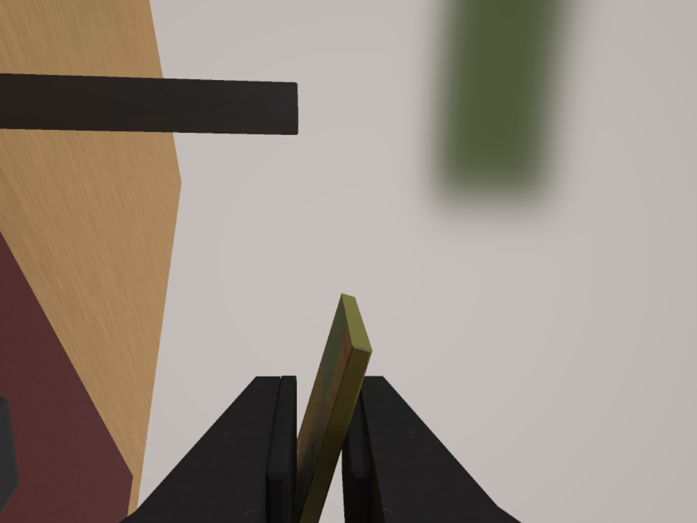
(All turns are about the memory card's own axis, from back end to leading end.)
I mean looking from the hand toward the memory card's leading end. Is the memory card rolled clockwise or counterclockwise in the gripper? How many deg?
16° clockwise

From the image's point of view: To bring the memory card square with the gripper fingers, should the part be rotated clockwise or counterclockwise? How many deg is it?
16° counterclockwise

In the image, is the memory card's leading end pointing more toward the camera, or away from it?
away

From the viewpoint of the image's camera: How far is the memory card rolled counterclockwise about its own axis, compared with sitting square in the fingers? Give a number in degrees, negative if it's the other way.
-16

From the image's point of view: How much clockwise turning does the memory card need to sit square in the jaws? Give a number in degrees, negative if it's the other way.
-16
